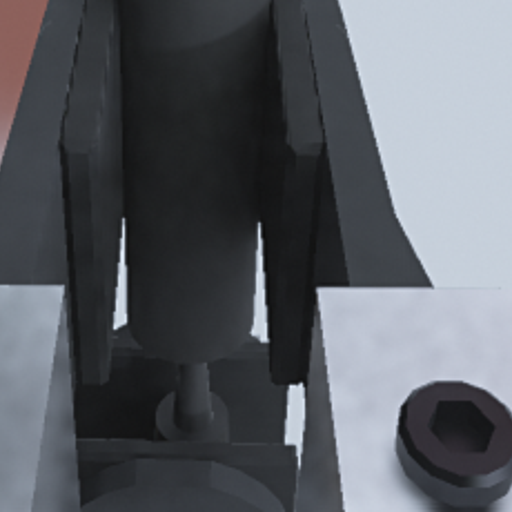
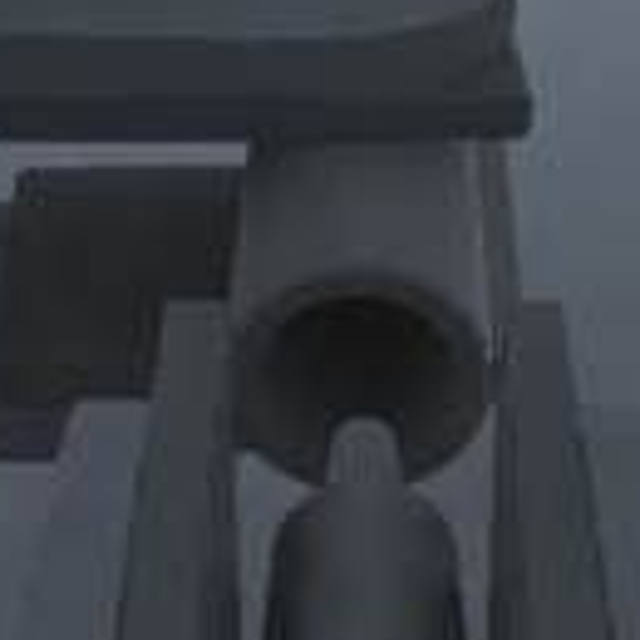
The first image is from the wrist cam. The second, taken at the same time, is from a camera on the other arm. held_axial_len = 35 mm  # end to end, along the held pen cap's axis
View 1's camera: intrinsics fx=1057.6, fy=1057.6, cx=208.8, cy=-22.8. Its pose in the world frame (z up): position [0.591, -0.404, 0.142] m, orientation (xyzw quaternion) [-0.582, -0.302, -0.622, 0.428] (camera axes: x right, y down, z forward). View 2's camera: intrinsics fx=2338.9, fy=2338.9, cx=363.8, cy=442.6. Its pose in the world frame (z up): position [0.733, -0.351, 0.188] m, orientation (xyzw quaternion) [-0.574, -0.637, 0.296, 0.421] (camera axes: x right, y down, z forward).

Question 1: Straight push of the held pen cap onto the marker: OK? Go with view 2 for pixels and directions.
Yes. It's lined up and straight, so slide it straight on.
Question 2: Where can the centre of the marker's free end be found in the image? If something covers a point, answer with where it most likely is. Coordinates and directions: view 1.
(193, 354)
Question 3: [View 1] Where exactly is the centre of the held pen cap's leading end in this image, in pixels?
(190, 317)
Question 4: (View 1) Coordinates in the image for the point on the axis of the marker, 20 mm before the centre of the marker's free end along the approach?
(196, 156)
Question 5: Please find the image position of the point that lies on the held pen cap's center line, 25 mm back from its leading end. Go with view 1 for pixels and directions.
(194, 47)
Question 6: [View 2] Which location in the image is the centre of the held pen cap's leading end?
(357, 385)
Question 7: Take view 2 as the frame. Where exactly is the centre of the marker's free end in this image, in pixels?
(364, 441)
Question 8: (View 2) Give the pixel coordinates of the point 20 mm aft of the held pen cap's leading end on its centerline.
(361, 155)
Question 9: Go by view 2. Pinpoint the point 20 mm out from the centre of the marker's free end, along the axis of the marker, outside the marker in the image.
(364, 193)
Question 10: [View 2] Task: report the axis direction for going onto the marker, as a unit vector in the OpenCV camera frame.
[0.00, 0.54, -0.84]
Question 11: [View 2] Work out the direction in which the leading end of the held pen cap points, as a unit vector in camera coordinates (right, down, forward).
[-0.01, 0.54, -0.84]
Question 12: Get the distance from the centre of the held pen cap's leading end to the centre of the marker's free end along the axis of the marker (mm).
4.4 mm
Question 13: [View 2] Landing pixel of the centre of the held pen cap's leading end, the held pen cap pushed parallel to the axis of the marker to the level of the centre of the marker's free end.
(357, 447)
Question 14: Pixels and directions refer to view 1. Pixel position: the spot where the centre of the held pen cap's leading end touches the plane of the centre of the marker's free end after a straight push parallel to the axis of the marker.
(189, 357)
